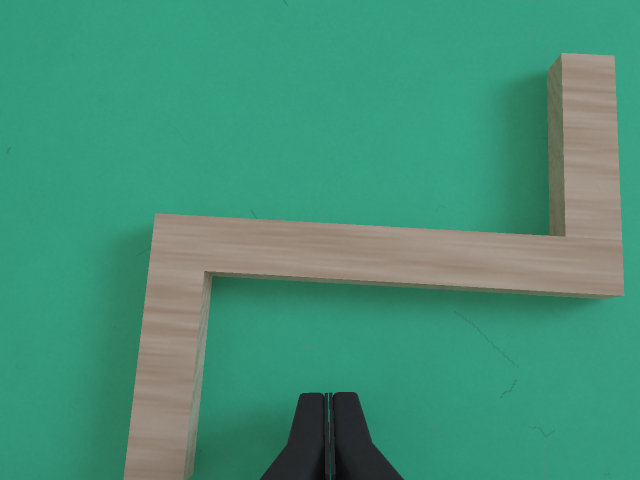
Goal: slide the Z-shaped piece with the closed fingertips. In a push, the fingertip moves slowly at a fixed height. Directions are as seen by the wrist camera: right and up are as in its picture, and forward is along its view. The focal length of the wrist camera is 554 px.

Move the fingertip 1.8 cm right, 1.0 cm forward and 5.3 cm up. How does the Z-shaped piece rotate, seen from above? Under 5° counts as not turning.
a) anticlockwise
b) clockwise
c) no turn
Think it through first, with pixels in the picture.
The push goes from (329, 431) to (394, 221).
In the picture, it goes mostly up.
The center of mass is at (383, 256).
The push's line passes through the center of mass.
Pushing up, through the center of mass, slides it with almost no turn.
Answer: c
